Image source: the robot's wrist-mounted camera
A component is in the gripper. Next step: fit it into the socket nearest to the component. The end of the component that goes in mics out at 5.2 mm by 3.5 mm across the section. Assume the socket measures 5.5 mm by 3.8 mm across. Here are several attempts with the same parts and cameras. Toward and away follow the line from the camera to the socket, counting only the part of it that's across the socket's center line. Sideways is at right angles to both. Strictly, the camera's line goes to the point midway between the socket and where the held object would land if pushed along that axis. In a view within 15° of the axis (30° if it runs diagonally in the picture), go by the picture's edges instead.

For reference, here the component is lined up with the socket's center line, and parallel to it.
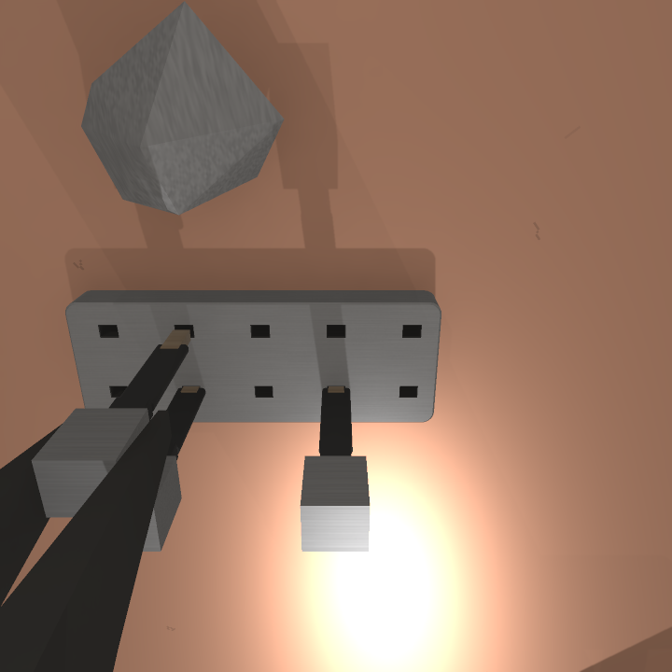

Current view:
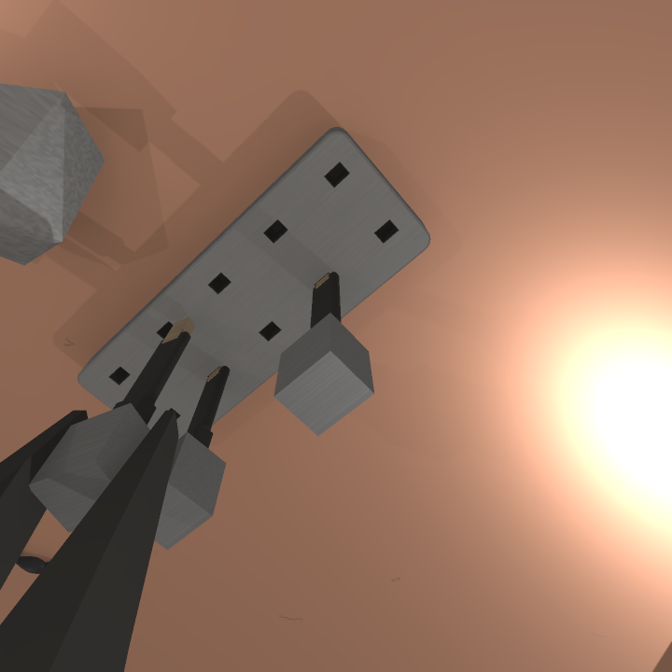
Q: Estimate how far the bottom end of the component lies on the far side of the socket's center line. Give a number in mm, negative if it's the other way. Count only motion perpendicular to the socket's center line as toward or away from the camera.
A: -7.0
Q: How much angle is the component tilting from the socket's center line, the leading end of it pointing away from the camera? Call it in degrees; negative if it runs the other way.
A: -3
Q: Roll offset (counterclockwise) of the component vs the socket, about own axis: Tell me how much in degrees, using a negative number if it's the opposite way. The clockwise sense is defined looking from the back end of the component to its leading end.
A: -18
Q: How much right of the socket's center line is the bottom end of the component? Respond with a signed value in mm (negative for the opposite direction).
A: 3.5
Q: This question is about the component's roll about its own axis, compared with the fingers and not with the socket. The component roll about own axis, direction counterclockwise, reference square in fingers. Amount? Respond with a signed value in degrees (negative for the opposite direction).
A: 23
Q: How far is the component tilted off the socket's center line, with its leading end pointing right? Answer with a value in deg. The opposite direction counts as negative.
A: 1
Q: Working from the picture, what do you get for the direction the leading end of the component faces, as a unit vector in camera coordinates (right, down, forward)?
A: [0.02, -0.47, 0.88]

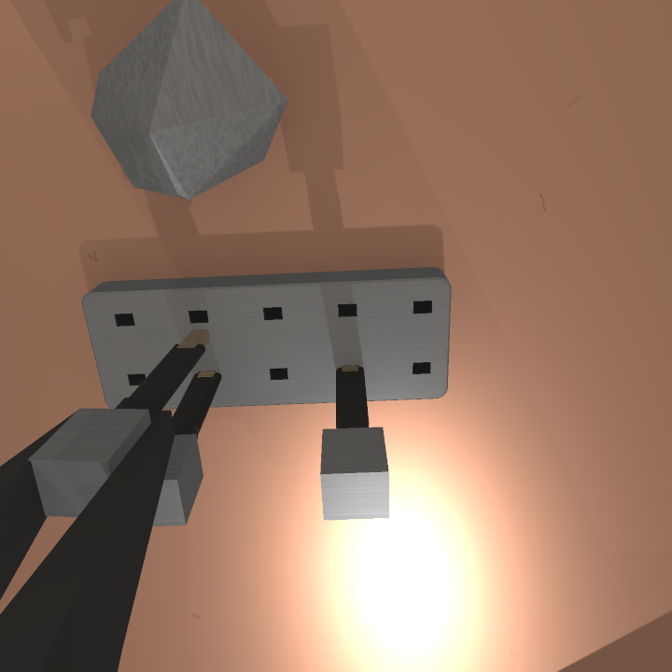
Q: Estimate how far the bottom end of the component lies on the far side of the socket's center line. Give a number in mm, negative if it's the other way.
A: 1.1
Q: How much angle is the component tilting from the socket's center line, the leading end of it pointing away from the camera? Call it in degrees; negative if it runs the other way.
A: -3
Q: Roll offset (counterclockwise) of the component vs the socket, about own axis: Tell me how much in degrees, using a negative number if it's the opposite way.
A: 0
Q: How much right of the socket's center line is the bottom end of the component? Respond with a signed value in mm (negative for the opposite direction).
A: 3.6
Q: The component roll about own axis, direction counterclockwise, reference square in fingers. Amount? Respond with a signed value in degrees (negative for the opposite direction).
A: 2
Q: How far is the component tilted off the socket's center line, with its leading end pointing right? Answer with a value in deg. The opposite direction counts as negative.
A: 4
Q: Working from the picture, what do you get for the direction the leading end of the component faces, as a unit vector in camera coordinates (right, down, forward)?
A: [0.09, -0.40, 0.91]
